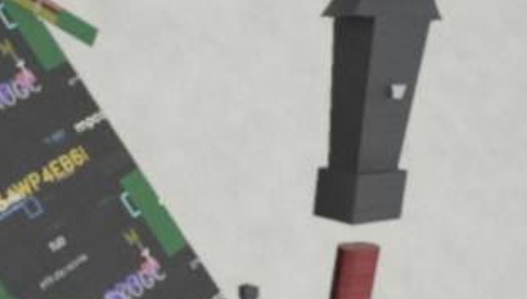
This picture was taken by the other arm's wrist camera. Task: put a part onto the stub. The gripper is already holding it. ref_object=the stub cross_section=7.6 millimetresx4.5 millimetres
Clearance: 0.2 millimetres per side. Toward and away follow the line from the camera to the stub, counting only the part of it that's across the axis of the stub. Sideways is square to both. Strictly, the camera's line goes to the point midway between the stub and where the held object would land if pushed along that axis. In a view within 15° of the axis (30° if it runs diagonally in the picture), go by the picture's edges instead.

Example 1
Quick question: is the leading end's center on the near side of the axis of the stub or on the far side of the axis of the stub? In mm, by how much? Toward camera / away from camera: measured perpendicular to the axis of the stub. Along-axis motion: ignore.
Far side, 1 mm
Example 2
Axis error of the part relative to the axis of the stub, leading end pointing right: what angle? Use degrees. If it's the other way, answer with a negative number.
+2
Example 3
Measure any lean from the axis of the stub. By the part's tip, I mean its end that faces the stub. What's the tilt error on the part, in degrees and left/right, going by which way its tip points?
2° right
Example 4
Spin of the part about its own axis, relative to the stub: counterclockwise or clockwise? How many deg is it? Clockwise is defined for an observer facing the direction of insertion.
Counterclockwise, 16°
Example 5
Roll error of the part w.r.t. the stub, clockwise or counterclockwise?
Counterclockwise
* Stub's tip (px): (358, 245)
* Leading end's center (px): (356, 217)
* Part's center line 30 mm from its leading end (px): (380, 31)
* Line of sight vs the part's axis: 79°
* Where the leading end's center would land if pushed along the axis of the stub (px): (351, 243)
